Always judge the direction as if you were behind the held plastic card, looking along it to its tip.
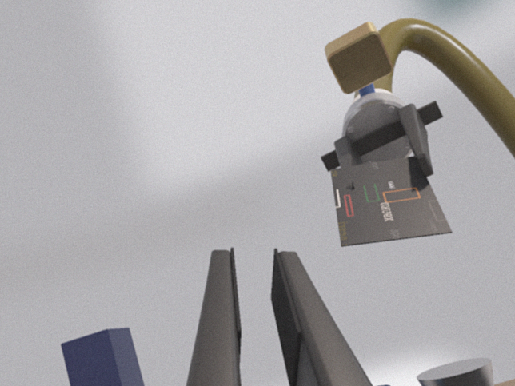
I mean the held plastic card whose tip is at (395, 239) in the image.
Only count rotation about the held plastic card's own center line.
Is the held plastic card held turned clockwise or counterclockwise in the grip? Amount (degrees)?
19° counterclockwise

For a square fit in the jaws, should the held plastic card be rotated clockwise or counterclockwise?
Clockwise
